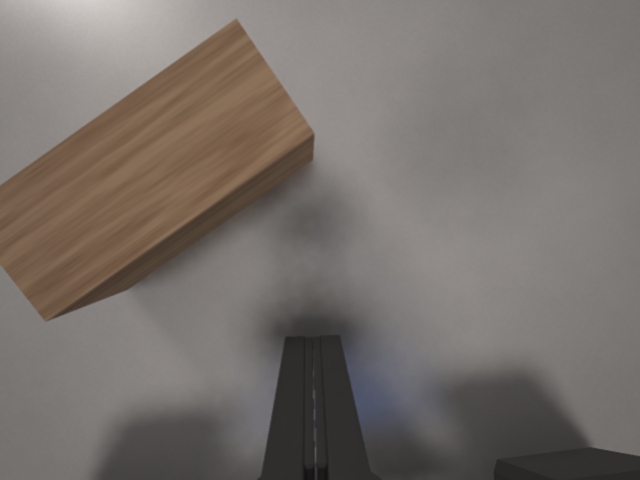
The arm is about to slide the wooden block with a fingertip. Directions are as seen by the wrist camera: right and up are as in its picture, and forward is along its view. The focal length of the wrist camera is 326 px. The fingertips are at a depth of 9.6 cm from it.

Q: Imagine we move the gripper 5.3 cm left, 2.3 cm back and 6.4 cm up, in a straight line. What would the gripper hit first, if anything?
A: The wooden block

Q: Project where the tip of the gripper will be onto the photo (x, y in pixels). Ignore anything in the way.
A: (73, 103)

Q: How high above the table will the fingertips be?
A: 2.6 cm

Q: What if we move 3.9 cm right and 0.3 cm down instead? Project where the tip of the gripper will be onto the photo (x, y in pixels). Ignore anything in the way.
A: (445, 365)

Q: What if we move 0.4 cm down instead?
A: (313, 369)

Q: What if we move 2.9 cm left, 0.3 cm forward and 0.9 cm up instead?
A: (215, 321)

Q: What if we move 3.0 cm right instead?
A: (414, 354)

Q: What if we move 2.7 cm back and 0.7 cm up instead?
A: (310, 367)
